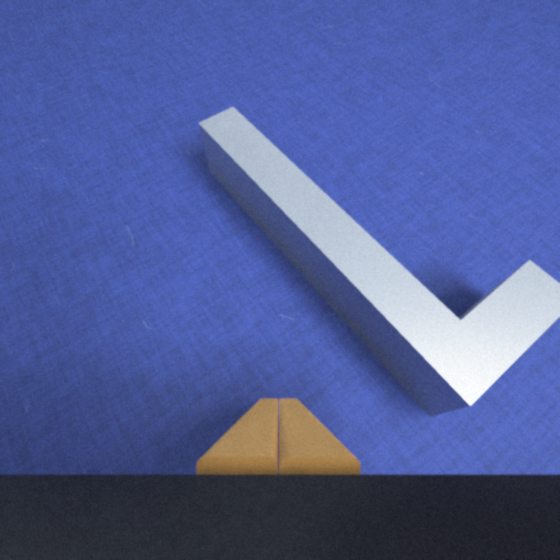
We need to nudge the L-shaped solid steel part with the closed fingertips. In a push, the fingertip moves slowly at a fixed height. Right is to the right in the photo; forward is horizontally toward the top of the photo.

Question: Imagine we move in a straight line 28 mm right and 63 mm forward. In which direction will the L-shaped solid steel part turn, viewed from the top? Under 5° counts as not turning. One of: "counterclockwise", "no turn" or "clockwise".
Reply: no turn

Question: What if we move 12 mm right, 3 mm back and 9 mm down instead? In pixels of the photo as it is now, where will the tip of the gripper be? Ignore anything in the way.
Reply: (316, 426)
